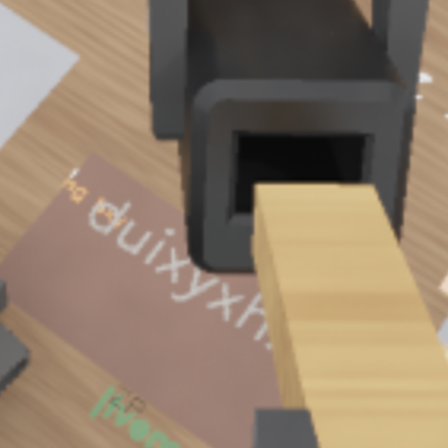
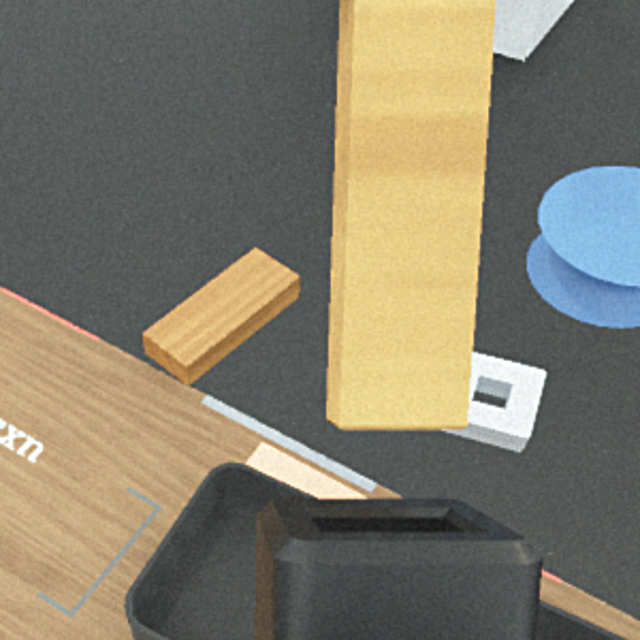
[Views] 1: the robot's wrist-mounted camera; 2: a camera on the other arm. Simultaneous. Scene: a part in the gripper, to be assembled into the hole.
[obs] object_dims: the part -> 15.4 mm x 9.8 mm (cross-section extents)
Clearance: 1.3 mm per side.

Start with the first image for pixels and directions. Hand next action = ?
It's lined up and straight, so guide it straight in.
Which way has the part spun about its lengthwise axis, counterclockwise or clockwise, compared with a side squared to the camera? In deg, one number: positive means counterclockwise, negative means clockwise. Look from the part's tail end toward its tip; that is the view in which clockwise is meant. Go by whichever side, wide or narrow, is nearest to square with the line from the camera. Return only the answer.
-19
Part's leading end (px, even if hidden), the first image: [311, 216]
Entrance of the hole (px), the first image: [300, 179]
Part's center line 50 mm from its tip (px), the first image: [382, 447]
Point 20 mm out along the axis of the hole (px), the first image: [319, 244]
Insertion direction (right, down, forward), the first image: [-0.03, -0.39, 0.92]
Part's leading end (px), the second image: [393, 426]
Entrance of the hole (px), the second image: [388, 519]
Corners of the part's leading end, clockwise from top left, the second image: [331, 422], [439, 422], [461, 429], [343, 429]
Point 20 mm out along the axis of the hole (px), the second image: [396, 361]
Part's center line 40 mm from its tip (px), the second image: [410, 81]
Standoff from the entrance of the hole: 12.0 mm
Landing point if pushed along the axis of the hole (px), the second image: [388, 519]
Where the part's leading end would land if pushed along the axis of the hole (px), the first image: [300, 179]
